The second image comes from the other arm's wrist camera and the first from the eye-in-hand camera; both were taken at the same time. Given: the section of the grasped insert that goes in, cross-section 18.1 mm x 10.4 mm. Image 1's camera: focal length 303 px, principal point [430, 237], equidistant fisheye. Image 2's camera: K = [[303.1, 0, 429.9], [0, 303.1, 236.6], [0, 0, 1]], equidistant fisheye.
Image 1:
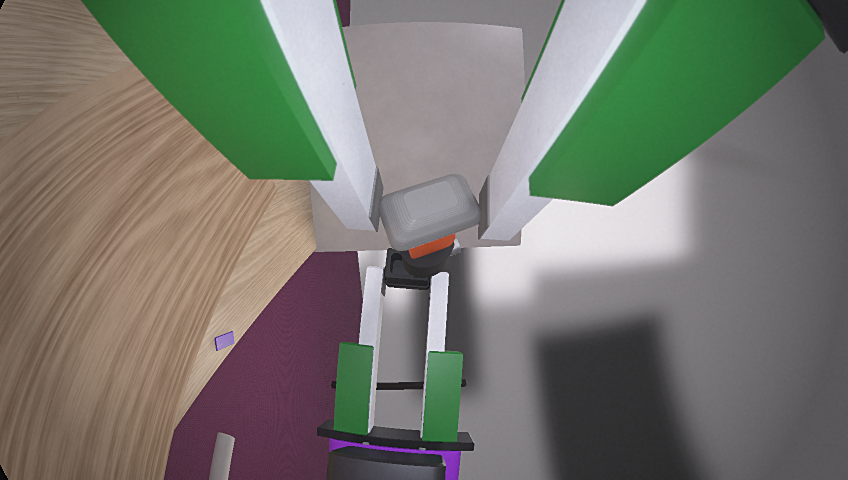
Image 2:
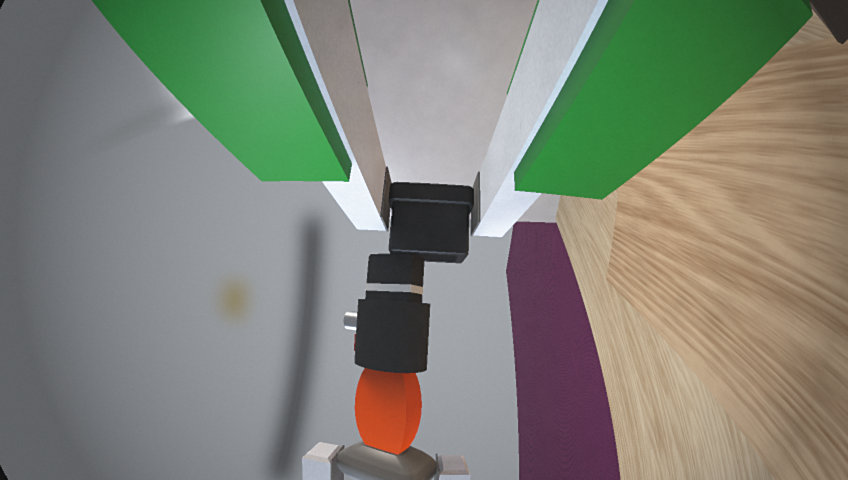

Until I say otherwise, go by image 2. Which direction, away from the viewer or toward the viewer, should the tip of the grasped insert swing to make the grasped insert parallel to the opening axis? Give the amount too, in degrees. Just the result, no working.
0°
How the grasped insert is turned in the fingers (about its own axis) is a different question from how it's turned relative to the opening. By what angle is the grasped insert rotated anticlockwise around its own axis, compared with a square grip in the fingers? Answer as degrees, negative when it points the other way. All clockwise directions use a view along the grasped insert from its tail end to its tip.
25
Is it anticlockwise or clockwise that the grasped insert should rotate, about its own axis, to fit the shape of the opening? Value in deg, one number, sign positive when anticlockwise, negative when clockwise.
-25
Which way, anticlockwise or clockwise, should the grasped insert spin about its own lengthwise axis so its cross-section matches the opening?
clockwise
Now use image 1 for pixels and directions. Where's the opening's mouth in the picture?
[407, 264]
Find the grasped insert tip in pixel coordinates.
[425, 266]
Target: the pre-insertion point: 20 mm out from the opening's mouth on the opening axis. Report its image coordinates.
[405, 254]
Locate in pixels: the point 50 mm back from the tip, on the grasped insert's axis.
[427, 238]
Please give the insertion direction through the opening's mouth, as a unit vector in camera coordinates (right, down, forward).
[-0.03, 0.34, 0.94]
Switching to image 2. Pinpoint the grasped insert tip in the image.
[396, 256]
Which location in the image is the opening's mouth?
[428, 257]
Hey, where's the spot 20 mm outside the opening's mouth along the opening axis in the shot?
[425, 314]
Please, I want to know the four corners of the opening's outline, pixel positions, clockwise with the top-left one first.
[397, 252], [459, 255], [455, 262], [400, 259]
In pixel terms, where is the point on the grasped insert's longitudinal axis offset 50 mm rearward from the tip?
[388, 395]
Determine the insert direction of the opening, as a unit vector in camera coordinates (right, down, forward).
[0.05, -0.97, 0.24]
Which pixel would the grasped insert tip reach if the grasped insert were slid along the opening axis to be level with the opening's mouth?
[396, 255]
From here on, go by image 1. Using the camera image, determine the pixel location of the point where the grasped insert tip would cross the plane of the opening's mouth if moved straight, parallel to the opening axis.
[425, 266]
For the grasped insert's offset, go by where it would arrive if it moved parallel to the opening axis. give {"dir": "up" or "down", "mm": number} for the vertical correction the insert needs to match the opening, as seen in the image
{"dir": "up", "mm": 1.1}
